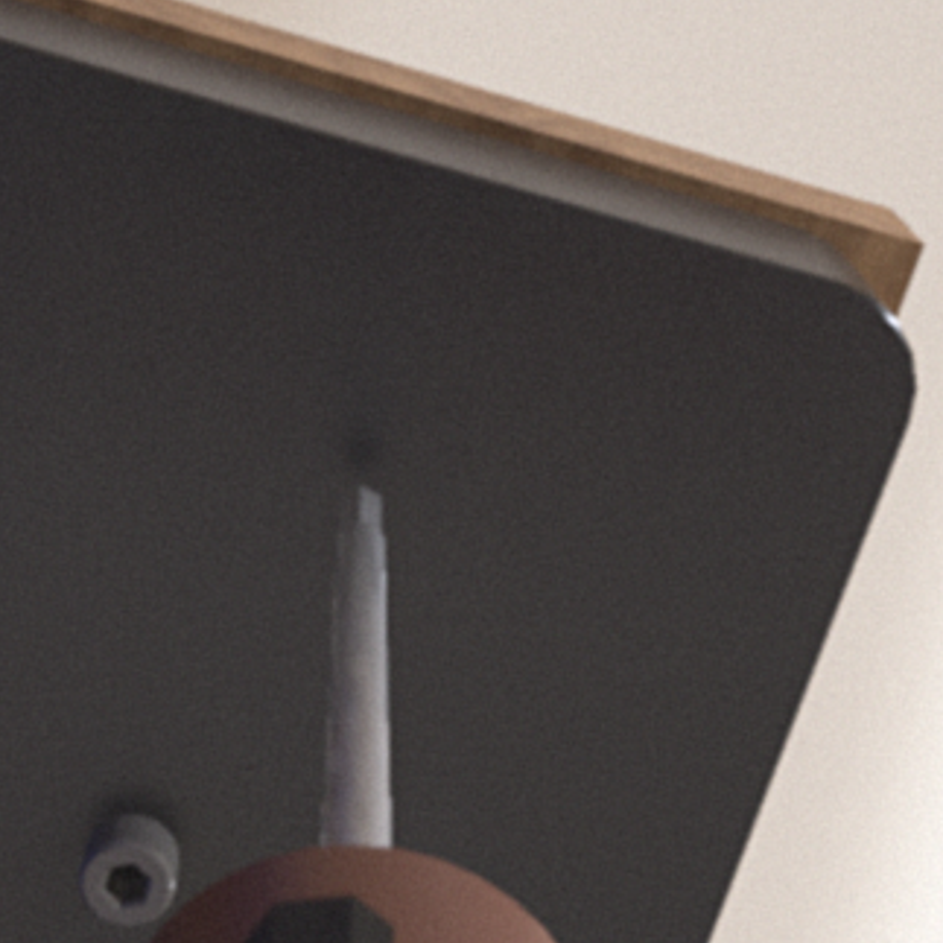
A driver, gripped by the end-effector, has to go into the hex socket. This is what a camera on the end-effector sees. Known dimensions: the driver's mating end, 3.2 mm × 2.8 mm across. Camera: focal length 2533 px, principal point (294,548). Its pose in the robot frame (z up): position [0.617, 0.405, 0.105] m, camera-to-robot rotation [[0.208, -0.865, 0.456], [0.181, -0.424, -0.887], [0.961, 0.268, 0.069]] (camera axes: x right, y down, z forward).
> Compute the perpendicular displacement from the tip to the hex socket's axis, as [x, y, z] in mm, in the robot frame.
[-23.6, -24.7, -8.2]

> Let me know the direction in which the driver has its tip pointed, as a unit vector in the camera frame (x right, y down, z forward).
[0.03, -0.27, 0.96]

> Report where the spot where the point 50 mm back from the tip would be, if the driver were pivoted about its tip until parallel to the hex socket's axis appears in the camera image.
(359,813)

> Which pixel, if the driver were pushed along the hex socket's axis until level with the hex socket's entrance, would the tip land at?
(360,500)

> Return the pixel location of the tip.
(360,506)

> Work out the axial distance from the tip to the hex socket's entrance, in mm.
1.3 mm

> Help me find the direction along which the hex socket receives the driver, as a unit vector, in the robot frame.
[0.72, -0.69, 0.00]

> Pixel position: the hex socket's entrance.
(126,885)

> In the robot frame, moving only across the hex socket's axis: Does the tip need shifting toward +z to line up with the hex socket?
no

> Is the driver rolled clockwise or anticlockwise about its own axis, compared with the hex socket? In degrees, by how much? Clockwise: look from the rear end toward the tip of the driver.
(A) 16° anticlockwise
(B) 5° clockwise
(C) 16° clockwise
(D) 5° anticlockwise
A

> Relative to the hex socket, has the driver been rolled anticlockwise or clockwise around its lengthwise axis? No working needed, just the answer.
anticlockwise

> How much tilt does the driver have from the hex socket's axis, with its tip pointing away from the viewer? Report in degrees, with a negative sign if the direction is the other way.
4

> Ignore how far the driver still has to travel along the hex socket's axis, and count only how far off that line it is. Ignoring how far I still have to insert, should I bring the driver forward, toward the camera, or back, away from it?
I should bring it back.

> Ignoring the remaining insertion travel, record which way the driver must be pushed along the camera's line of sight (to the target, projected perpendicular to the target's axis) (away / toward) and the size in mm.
Away, 32.4 mm

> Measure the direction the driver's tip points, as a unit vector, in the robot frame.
[0.68, -0.74, 0.02]

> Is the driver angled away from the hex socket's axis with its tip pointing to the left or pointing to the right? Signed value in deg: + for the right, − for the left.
1
